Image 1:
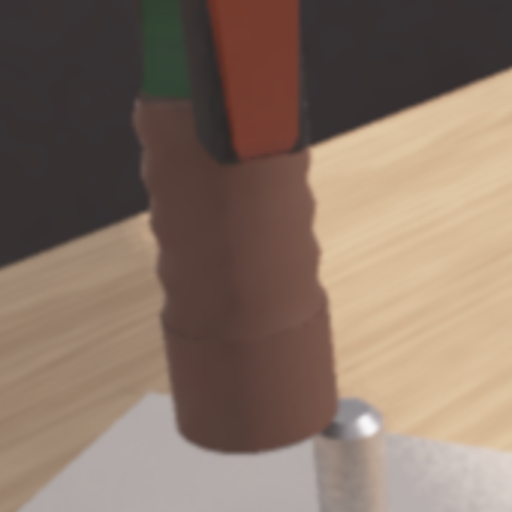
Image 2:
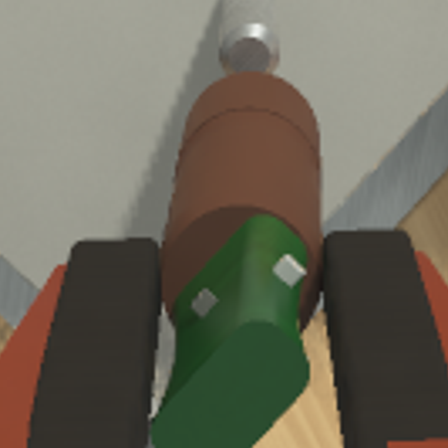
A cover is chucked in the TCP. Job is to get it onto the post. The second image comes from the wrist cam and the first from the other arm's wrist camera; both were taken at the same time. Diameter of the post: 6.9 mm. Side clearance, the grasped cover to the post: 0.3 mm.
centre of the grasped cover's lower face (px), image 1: (258, 415)
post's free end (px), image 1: (345, 409)
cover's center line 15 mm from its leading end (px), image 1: (239, 263)
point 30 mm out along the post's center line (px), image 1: (317, 105)
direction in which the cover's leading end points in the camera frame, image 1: [0.07, 0.93, 0.35]
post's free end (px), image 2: (249, 57)
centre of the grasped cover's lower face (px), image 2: (251, 139)
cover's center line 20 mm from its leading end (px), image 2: (244, 224)
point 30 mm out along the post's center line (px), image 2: (255, 174)
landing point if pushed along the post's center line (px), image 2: (251, 132)
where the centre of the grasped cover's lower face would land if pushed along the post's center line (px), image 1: (260, 431)

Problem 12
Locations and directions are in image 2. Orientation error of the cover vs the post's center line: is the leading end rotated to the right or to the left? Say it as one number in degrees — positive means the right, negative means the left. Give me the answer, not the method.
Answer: 3

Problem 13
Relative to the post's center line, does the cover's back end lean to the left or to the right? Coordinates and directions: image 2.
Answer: left

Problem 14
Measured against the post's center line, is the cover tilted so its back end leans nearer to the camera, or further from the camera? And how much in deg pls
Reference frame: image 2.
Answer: 1° nearer

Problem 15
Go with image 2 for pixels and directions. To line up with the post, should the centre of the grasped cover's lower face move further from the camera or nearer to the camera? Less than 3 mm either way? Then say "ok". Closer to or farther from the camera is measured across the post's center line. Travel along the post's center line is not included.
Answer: nearer

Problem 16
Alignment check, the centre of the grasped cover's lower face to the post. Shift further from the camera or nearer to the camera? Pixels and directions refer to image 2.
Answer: nearer
